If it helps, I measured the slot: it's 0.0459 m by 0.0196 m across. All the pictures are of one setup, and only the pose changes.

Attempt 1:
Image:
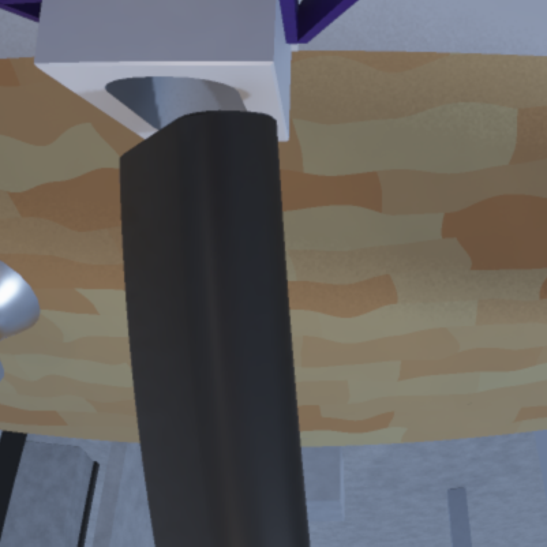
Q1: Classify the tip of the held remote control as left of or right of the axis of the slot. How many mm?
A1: Left, 0.1 mm
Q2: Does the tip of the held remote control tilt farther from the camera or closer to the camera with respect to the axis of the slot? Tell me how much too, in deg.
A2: Farther, 2°
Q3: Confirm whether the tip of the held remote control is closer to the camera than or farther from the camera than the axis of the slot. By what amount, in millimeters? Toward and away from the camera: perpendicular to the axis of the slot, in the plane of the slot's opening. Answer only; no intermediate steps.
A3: Closer, 3.2 mm
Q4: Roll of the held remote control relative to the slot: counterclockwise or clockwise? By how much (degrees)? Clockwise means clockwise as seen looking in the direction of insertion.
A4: Clockwise, 32°
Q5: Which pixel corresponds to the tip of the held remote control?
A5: (187, 139)
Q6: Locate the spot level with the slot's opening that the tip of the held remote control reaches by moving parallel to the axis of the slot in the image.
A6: (189, 108)

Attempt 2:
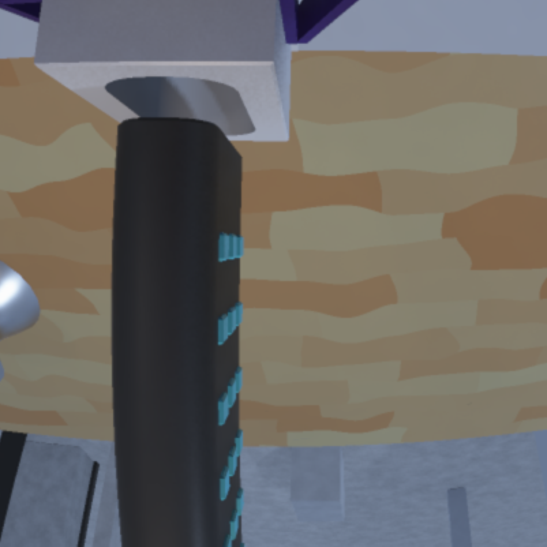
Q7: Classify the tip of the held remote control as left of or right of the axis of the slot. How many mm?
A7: 0.0 mm
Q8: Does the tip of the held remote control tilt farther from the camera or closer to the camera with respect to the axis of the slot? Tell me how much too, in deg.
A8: 0°
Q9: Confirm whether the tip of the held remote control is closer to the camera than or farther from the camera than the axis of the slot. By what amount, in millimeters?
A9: 0.0 mm
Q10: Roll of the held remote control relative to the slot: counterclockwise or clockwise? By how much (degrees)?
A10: 0°
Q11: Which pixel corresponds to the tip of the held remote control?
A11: (188, 141)
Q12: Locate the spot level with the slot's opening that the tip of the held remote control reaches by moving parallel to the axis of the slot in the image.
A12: (189, 112)

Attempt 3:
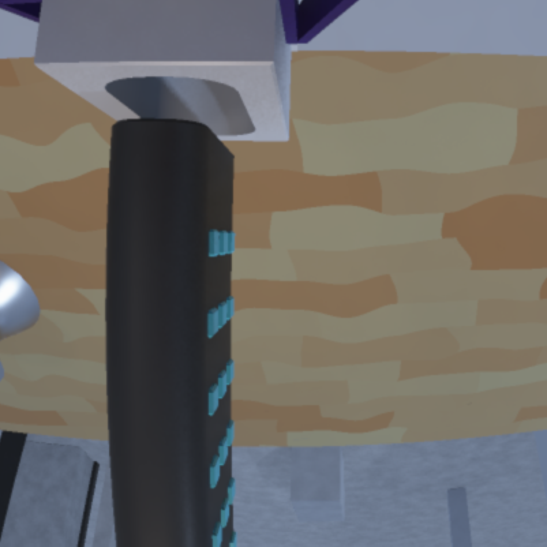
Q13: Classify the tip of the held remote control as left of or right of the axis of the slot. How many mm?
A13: Left, 1.3 mm
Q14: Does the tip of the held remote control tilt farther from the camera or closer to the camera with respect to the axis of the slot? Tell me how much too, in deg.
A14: 0°
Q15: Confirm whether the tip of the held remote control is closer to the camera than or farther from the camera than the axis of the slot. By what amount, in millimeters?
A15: Farther, 3.4 mm
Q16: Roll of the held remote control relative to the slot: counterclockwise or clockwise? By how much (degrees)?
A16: 0°
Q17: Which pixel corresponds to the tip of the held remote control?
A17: (181, 140)
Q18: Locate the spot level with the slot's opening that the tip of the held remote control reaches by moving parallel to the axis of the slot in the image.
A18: (182, 116)

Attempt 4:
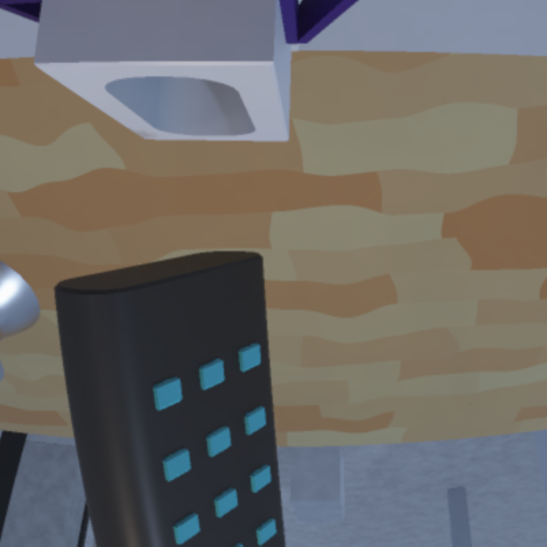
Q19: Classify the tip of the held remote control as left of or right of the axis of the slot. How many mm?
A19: Left, 2.8 mm
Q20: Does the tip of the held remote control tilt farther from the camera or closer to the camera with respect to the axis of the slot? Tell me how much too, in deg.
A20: Closer, 6°
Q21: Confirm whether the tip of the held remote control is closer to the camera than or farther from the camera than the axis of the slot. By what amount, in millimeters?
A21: Farther, 0.8 mm
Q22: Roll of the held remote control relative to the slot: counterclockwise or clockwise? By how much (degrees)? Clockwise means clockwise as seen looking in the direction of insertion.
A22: Counterclockwise, 31°
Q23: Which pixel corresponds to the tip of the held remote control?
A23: (167, 267)
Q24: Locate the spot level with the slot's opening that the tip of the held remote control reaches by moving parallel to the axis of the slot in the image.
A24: (173, 112)

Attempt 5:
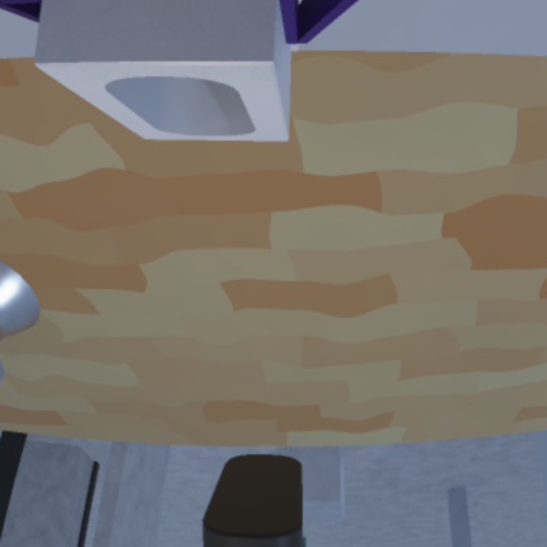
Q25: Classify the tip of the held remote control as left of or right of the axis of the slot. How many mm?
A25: Right, 12.1 mm
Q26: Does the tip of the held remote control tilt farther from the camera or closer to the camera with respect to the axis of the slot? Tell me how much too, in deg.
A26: Farther, 2°
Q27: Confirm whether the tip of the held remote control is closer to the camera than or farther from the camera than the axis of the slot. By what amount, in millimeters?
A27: Farther, 0.5 mm
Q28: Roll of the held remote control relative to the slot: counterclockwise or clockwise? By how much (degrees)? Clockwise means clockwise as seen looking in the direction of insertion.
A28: Clockwise, 1°
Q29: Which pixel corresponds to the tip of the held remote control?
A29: (258, 487)
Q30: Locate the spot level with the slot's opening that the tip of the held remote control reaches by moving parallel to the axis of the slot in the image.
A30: (262, 115)

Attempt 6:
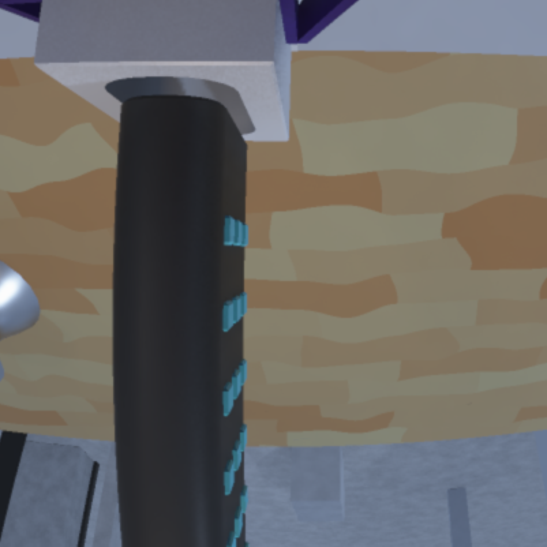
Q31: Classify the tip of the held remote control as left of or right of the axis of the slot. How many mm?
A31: Right, 0.6 mm
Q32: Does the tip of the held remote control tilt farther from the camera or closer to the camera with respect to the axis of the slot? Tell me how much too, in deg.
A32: Farther, 1°
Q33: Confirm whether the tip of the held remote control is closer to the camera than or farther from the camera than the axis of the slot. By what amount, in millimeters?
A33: Closer, 2.7 mm
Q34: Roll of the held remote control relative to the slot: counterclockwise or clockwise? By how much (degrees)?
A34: 0°
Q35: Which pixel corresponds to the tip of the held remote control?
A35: (192, 125)
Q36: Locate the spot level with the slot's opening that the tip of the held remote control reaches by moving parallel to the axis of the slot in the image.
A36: (193, 109)

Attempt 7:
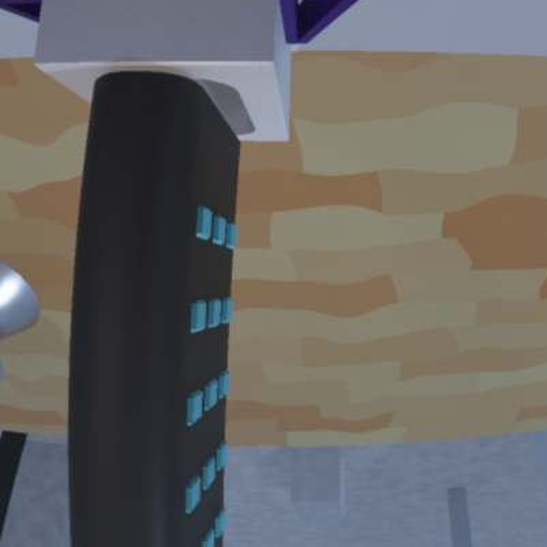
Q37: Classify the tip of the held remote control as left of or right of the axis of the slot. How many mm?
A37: Left, 1.9 mm
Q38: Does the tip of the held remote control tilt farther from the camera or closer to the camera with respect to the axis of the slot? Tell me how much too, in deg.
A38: Farther, 3°
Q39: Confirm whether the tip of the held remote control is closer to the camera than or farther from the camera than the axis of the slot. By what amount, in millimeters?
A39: Closer, 8.7 mm
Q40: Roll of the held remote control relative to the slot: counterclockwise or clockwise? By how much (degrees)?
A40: Counterclockwise, 3°
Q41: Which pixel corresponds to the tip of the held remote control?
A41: (177, 114)
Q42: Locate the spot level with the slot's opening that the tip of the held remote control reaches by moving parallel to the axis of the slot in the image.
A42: (178, 100)

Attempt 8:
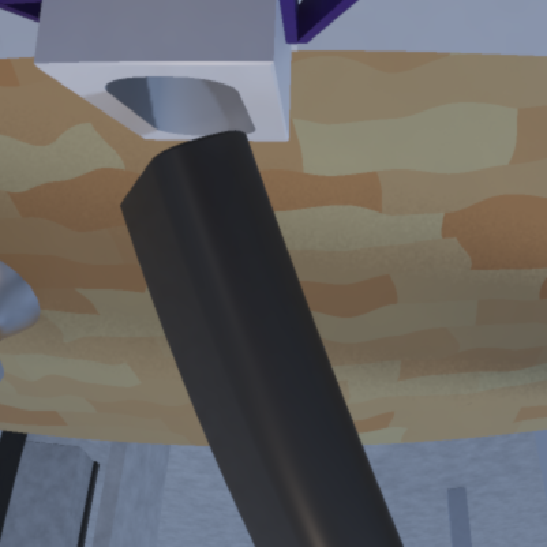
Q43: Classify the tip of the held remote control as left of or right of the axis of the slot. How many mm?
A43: Left, 2.2 mm
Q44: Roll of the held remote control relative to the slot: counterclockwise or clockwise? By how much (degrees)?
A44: Clockwise, 26°
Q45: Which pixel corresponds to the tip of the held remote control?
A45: (174, 171)
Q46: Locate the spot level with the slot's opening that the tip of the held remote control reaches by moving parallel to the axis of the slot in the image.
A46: (177, 112)
